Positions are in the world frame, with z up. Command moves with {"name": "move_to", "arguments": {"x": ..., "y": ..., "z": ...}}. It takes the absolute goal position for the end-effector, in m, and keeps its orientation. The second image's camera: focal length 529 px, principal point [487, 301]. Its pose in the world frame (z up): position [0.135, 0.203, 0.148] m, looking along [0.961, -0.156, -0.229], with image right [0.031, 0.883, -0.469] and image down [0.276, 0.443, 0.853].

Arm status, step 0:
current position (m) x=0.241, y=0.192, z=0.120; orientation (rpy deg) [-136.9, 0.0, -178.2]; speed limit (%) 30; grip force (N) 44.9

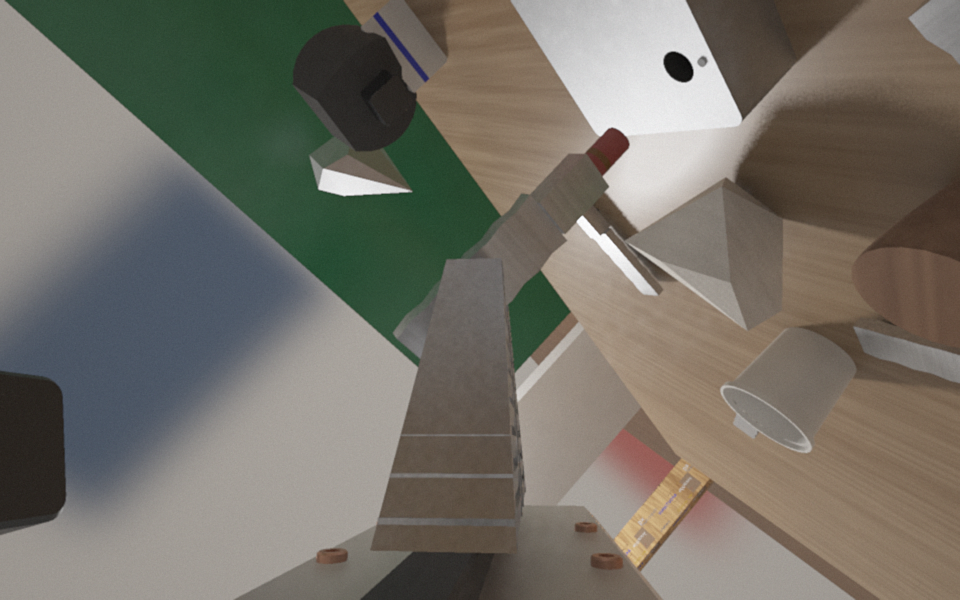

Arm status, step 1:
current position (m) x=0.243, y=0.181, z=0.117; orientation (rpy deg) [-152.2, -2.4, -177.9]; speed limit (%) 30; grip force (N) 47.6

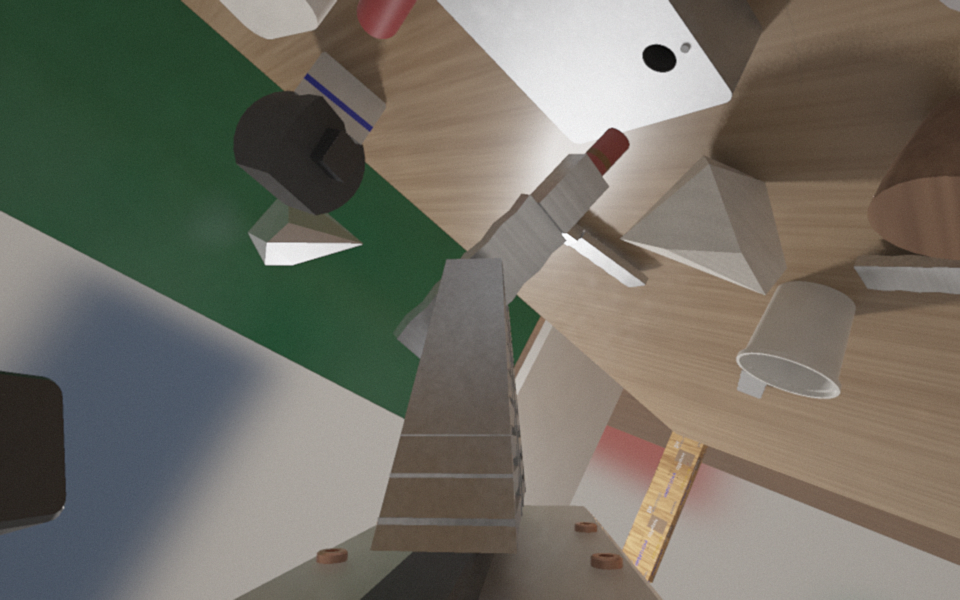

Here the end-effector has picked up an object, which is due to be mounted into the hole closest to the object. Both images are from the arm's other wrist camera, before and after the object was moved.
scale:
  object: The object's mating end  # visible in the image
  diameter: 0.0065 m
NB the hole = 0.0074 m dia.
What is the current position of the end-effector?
x=0.243, y=0.181, z=0.117
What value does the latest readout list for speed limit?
30%
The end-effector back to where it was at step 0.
{"name": "move_to", "arguments": {"x": 0.241, "y": 0.192, "z": 0.120}}
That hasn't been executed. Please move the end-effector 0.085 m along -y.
{"name": "move_to", "arguments": {"x": 0.243, "y": 0.096, "z": 0.117}}
